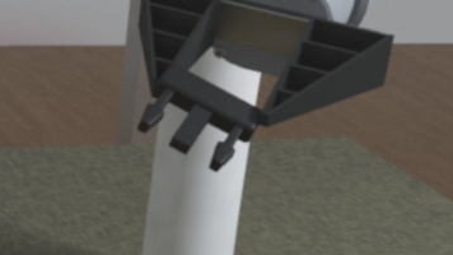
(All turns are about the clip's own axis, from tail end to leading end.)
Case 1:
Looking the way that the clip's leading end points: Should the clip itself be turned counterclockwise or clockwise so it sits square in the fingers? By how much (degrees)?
clockwise, 15 deg

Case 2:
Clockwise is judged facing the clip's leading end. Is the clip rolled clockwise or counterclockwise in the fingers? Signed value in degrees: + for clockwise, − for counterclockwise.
+15

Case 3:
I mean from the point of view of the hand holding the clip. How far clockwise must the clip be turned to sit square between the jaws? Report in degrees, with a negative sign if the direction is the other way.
+15

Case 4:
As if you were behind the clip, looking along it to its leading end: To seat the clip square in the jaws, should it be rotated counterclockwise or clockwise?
clockwise
